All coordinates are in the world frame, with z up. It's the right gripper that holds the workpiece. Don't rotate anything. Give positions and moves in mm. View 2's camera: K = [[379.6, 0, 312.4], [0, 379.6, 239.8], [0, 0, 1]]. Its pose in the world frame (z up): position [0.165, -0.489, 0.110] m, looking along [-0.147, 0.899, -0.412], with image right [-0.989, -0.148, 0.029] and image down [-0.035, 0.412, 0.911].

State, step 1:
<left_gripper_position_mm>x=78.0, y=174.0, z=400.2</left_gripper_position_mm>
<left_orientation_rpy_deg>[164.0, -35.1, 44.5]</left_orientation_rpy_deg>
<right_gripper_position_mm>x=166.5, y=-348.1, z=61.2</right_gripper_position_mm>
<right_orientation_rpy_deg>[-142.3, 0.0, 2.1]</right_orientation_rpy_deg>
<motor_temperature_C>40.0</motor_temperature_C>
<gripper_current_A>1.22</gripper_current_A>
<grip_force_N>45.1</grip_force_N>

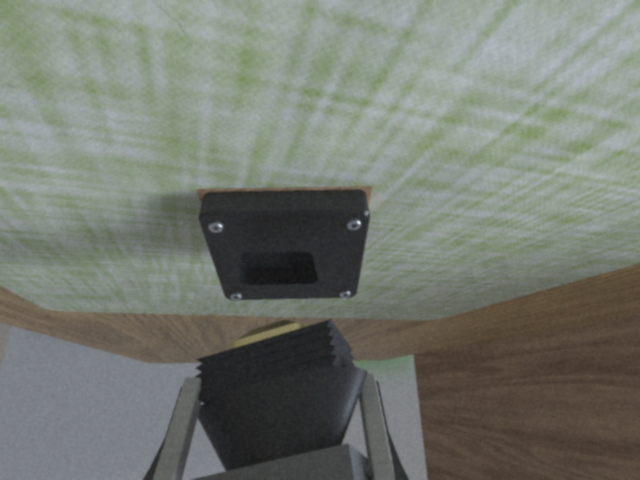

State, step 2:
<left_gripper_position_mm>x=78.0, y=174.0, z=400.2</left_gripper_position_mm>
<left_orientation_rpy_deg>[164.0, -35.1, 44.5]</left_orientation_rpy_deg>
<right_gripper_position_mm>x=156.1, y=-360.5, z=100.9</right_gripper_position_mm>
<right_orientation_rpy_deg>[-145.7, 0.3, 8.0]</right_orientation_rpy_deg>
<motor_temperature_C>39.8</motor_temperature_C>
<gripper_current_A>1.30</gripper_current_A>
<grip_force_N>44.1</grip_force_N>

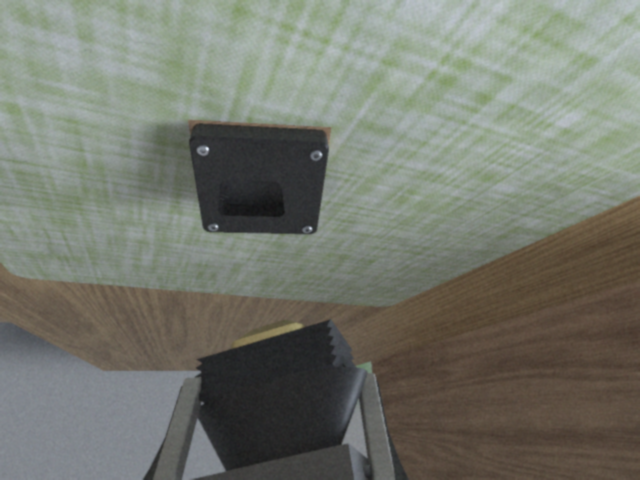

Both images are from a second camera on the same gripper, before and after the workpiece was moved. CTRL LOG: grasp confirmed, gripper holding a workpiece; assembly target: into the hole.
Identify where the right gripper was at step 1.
x=166.5, y=-348.1, z=61.2
